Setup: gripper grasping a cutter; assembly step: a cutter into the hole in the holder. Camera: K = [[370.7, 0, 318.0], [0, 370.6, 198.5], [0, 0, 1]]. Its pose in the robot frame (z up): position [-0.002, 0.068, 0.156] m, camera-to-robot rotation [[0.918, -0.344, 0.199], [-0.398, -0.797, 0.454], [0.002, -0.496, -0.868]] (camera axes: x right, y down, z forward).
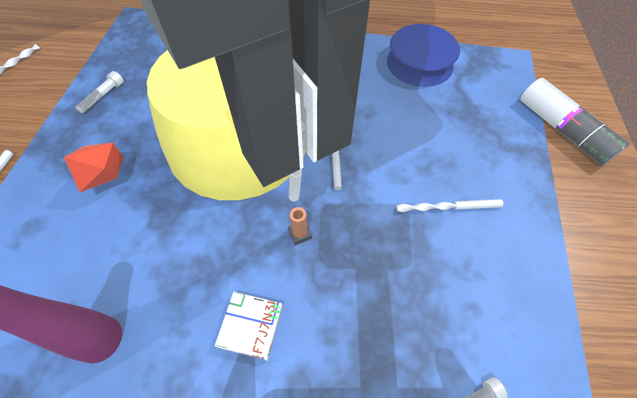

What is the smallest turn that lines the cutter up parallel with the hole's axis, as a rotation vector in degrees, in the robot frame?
[-10, -1, 0]
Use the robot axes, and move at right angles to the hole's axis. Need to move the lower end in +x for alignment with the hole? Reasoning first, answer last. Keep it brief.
Move right ≈ 1.0 mm, along [0.96, -0.28, 0.00]
Move away from the camera ≈ 0.4 mm, along [0.28, 0.96, 0.00]
x: 1.0 × 0.96 + 0.4 × 0.28 = 1.1 mm
=> Yes
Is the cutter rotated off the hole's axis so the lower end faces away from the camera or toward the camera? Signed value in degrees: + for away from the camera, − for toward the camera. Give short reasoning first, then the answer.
If it were straight, the cutter would be seen about 30° from end-on
It's seen about 22° from end-on
Its top leans 30 - 22 = 8° toward the camera, so its lower end points away from the camera
=> 8
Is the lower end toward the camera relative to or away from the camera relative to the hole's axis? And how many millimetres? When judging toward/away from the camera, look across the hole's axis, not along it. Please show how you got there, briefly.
Lower end at (293, 197), hole at (297, 214)
Gap along the axis ≈ 18.3 mm
Pushed straight in, it lands at (295, 215)
Its miss has a component of 0.8 px toward the camera
Scale that way ≈ 1.78 px/mm
Offset = 0.8 / 1.78 = 0.4 mm
=> Toward, 0.4 mm
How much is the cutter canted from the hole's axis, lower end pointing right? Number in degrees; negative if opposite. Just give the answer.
-4
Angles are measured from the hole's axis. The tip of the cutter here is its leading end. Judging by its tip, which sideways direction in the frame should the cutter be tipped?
Right
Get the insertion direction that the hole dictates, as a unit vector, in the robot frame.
[0.00, 0.00, -1.00]
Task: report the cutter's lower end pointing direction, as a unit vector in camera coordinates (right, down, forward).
[-0.09, 0.36, 0.93]
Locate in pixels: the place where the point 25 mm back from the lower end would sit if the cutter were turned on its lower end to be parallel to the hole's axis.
(290, 165)
